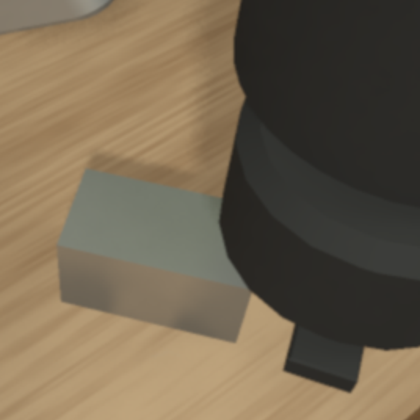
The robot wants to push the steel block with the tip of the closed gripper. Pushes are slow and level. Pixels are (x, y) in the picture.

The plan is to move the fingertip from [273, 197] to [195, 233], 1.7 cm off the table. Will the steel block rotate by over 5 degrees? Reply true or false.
true
